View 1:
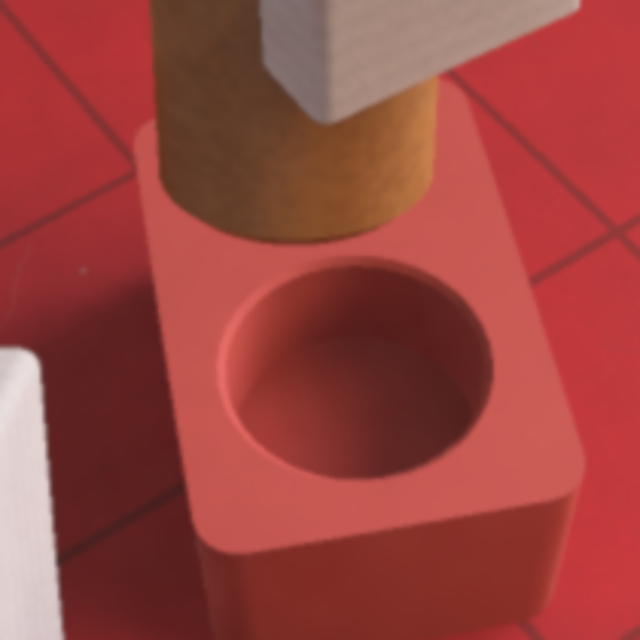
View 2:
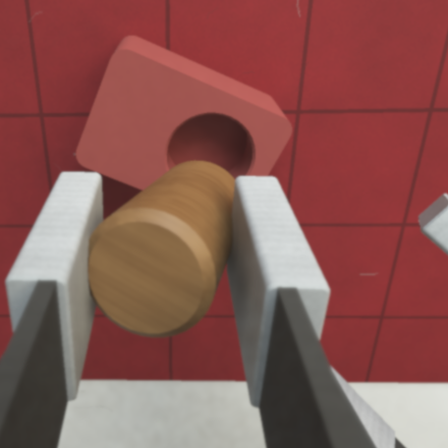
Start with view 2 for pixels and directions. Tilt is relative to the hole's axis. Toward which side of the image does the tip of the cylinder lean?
Right
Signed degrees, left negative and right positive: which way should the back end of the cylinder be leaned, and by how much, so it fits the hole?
+12°
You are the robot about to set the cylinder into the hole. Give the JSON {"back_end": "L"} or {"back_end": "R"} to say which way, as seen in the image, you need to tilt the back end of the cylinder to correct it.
{"back_end": "R"}
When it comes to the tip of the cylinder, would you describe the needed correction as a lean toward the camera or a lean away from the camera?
Toward
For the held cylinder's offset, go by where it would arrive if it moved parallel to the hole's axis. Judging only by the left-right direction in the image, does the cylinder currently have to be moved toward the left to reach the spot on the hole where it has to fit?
No
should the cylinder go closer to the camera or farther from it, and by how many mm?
closer to the camera, 2.9 mm
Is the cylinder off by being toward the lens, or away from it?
Away from the lens, 2.9 mm.
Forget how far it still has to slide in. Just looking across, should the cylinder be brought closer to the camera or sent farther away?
closer
